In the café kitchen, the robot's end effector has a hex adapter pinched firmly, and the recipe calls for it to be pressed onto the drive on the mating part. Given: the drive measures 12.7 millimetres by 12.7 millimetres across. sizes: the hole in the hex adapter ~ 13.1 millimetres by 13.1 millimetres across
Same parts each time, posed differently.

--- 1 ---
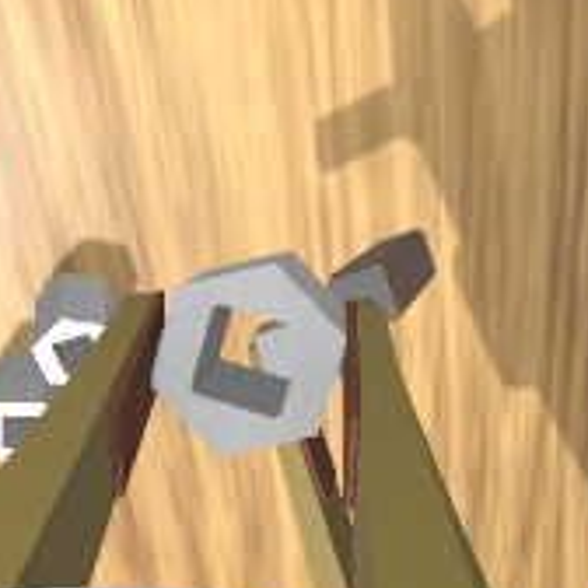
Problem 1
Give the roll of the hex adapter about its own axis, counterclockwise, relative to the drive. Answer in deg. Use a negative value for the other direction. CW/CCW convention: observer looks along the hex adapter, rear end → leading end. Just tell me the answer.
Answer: -36
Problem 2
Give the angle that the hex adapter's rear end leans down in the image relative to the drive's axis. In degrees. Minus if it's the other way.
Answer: -4

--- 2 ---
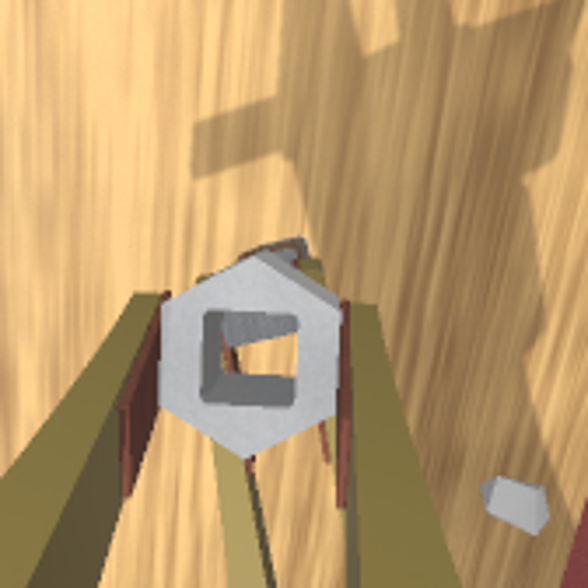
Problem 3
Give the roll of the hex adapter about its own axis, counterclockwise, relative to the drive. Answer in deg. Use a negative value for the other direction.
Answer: -16
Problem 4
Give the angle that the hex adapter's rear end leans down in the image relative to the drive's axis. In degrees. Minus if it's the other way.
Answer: 0

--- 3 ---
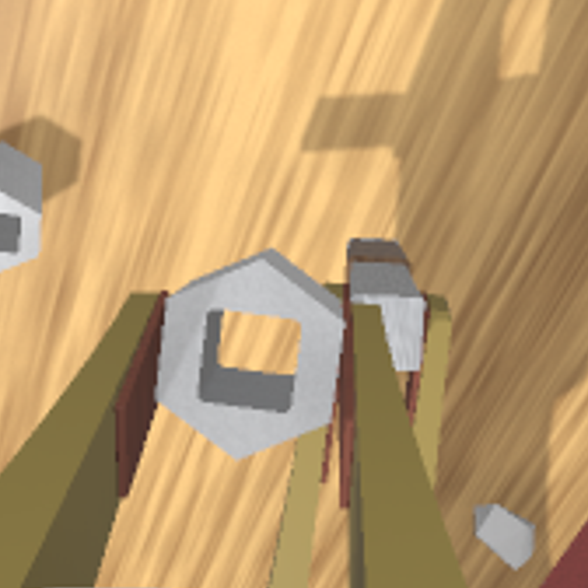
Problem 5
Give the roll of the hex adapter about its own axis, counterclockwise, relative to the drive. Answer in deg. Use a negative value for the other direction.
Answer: -5
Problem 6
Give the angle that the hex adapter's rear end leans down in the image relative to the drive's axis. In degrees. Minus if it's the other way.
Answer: -1

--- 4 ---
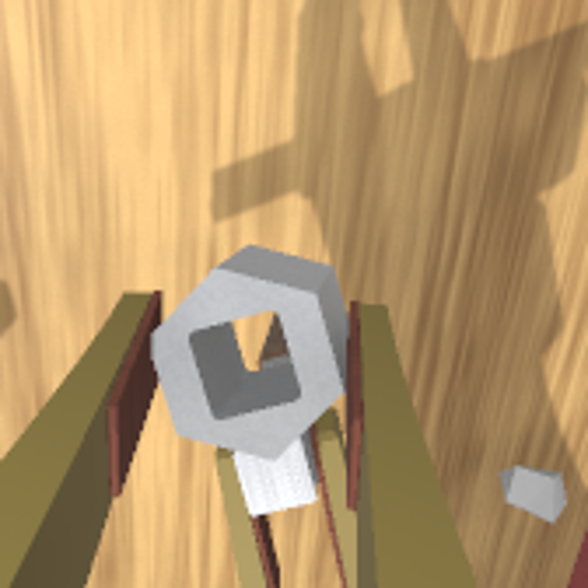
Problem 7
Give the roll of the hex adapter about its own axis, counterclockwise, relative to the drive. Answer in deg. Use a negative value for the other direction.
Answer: 2
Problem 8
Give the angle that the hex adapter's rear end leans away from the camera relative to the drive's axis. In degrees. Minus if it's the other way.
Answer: -1

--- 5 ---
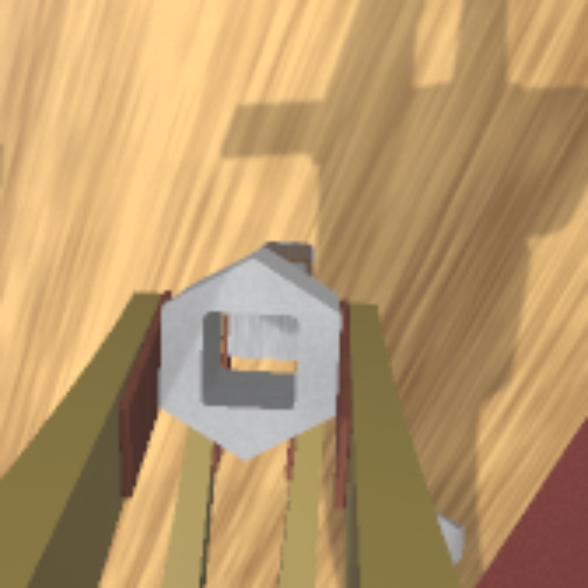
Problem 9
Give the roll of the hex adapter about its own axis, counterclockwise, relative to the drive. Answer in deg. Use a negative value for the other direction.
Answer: 0
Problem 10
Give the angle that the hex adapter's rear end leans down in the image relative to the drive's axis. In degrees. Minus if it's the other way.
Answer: 0
